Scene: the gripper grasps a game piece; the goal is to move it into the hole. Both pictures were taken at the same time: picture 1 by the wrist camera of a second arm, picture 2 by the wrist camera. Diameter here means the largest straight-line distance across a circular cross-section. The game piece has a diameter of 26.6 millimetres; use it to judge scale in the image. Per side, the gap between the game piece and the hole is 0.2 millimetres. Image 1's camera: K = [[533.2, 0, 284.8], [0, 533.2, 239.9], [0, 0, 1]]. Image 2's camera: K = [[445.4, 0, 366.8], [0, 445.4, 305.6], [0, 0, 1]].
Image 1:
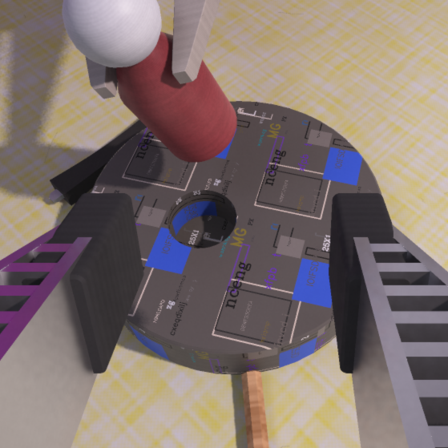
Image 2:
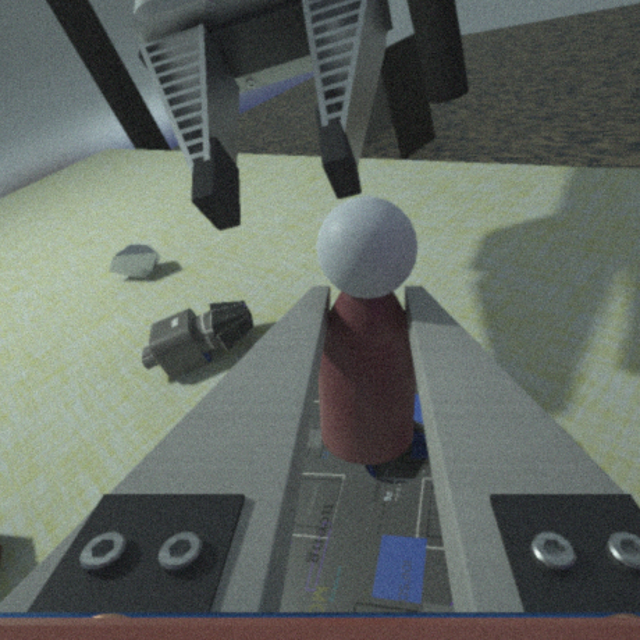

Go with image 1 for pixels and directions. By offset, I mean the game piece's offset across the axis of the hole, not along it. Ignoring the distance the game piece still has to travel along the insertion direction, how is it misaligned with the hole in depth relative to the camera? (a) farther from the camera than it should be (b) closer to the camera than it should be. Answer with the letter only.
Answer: a
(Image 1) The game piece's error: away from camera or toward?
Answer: Away from the camera.
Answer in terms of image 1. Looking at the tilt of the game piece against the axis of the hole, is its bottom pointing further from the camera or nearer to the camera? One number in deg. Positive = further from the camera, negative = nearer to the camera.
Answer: 8
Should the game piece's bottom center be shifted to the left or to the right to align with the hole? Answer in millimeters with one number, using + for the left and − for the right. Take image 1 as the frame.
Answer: 5.8
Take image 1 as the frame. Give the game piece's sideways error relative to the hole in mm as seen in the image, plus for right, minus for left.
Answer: +5.8 mm
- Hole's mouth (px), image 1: [202, 218]
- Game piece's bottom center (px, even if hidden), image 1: [201, 128]
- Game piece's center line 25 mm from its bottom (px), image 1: [168, 87]
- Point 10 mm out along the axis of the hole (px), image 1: [198, 203]
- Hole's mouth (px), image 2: [397, 449]
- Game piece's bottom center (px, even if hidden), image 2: [367, 431]
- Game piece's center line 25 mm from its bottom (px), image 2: [367, 358]
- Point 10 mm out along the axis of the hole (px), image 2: [391, 432]
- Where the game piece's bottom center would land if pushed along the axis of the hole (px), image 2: [394, 490]
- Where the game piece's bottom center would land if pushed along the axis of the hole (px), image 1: [211, 185]
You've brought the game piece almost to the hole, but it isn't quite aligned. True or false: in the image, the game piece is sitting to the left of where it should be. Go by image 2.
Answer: True
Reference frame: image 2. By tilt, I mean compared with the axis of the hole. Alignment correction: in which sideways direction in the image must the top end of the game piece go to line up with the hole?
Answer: Left
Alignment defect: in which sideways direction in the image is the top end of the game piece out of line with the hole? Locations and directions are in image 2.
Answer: Right
